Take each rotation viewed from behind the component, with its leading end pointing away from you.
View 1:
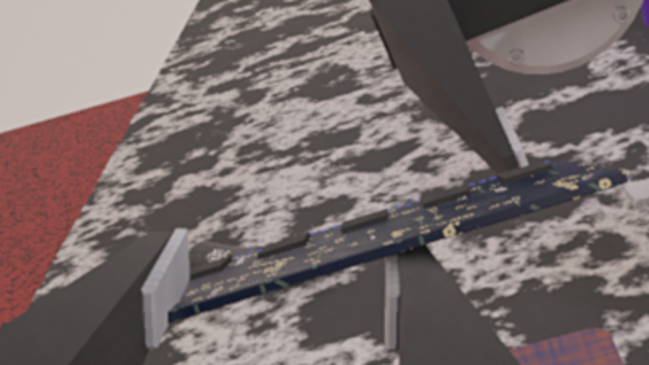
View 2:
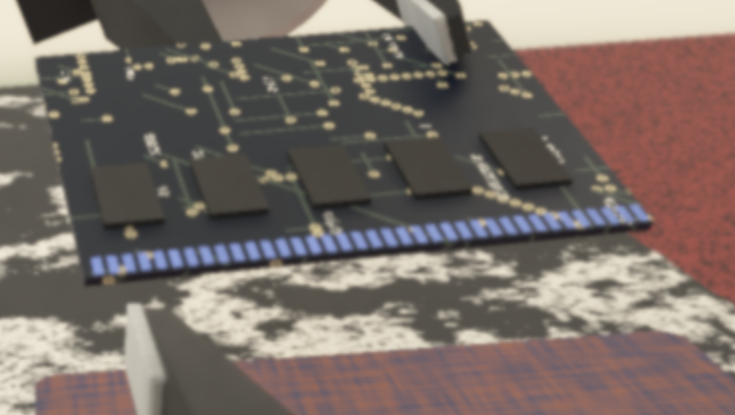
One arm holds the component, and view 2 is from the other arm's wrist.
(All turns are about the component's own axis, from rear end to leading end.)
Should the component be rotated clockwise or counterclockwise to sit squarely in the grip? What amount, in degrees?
Clockwise, 18.2°
